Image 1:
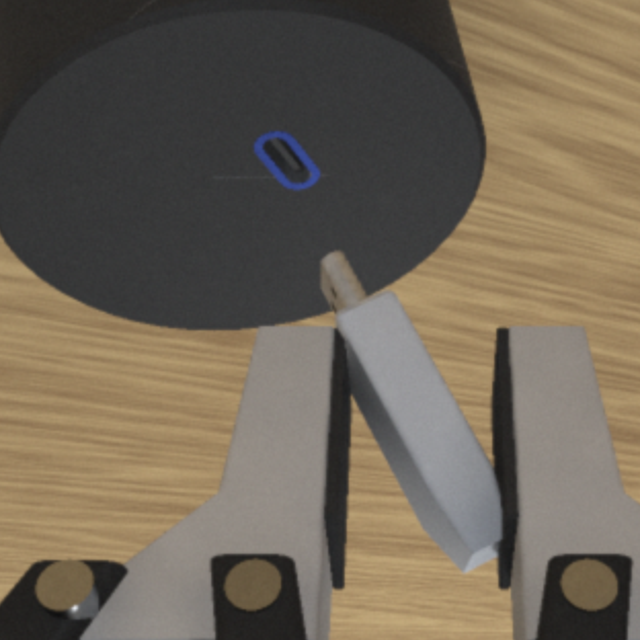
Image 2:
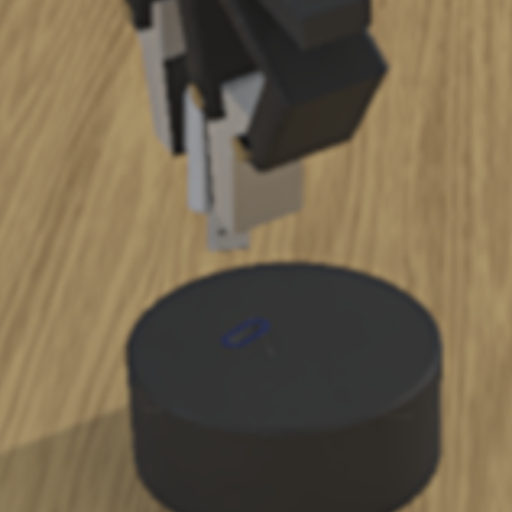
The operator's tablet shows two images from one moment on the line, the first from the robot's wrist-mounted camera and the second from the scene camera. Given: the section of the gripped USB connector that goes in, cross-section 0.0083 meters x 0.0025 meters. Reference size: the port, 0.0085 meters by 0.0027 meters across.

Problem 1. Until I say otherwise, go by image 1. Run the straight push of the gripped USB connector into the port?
Not yet. Tilt the gripped USB connector's back end 17.1° left and 11.7° to the near side, pivoting on its tip. Turn it 22.6° counterclockwise, as seen from its back end. Shift the gripped USB connector 2.5 mm left and 1.2 mm to the far side. Then push it straight in.
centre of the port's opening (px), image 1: [287, 161]
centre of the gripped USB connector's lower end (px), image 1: [330, 268]
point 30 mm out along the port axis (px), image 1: [326, 393]
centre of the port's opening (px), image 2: [245, 333]
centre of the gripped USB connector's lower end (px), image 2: [228, 249]
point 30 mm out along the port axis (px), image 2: [239, 183]
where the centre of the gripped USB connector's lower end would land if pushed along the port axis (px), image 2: [232, 328]
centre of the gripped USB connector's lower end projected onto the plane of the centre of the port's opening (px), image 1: [309, 149]
